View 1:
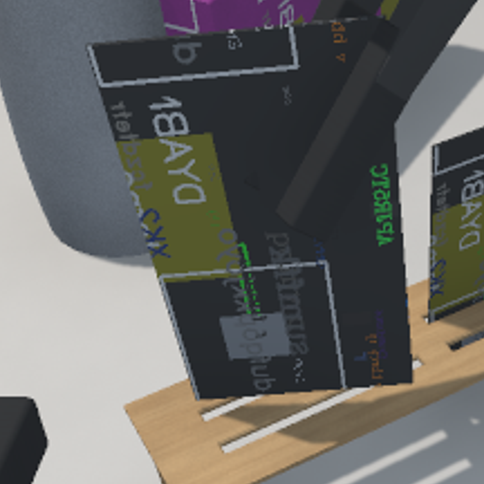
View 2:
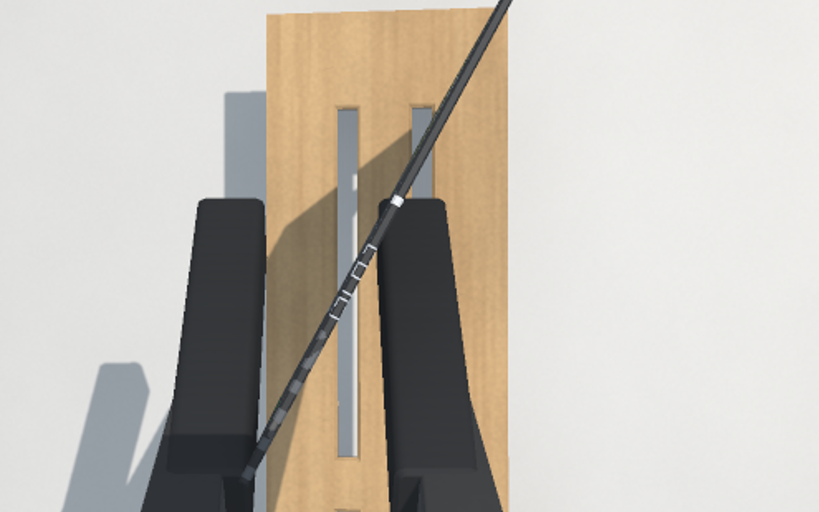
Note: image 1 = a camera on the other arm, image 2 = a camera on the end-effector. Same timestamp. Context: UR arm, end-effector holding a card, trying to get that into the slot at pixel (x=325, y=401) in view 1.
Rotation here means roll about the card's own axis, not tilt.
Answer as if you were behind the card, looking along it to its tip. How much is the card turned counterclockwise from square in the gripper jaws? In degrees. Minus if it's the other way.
-29

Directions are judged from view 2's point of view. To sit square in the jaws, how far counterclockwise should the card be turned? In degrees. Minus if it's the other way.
+29

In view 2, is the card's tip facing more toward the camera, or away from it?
away

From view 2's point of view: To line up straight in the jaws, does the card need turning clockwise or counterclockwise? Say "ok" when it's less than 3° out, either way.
counterclockwise
